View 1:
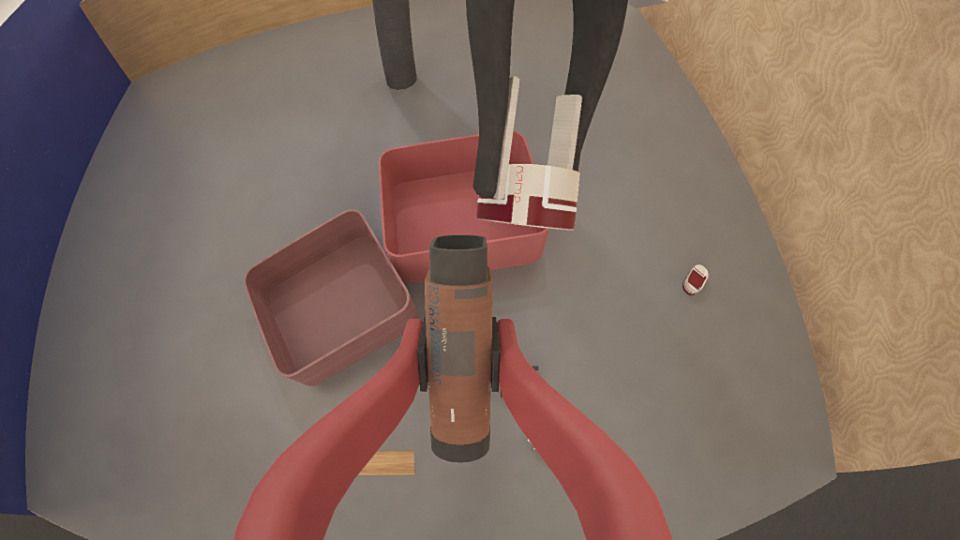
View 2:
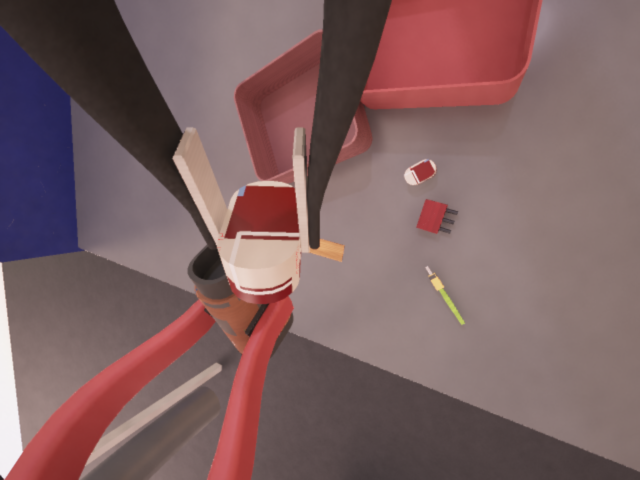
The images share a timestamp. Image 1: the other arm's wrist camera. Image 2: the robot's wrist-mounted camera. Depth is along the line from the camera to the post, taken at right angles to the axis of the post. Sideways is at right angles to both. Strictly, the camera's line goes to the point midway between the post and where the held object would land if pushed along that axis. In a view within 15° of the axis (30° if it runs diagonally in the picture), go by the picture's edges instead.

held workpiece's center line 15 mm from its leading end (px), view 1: (527, 177)
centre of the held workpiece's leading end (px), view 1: (522, 223)
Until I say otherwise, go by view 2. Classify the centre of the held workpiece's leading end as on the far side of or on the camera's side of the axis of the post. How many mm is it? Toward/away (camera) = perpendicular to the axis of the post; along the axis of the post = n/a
camera's side, 16.0 mm
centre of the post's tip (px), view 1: (459, 241)
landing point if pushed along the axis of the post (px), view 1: (522, 241)
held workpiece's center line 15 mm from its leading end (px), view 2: (263, 224)
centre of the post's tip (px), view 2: (226, 249)
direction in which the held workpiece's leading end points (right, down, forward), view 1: [-0.09, 0.99, 0.14]
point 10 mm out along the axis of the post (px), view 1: (459, 210)
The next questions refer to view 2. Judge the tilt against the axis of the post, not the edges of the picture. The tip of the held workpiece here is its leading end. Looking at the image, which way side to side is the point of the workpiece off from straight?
Left
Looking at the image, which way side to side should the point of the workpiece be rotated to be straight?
Right
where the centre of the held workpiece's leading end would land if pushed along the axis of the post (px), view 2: (271, 265)
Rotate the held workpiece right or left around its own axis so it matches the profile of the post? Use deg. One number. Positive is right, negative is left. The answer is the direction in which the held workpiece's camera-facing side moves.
-28
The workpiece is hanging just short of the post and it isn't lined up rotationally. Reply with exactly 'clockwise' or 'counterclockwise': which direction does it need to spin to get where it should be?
clockwise
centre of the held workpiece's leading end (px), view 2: (268, 256)
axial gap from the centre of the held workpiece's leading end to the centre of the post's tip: 5.6 mm
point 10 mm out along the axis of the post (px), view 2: (216, 231)
